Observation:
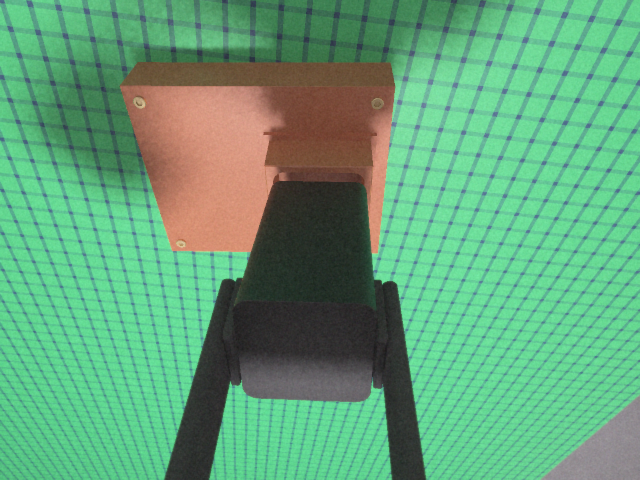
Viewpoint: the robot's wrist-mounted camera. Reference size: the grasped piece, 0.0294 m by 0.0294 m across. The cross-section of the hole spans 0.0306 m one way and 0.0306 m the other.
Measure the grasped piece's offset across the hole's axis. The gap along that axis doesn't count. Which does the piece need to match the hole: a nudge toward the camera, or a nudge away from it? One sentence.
It needs a nudge away from the camera.
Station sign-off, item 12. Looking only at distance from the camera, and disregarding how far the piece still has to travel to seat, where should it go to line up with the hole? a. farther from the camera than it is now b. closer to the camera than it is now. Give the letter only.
a
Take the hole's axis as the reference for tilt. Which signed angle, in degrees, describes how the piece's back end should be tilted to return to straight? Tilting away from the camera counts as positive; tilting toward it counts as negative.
+11°
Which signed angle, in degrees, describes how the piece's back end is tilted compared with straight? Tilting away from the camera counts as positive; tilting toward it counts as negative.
-11°
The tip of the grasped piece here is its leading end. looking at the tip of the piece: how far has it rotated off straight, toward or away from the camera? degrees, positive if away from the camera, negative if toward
+11°
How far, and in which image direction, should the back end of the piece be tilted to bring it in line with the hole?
2° to the right
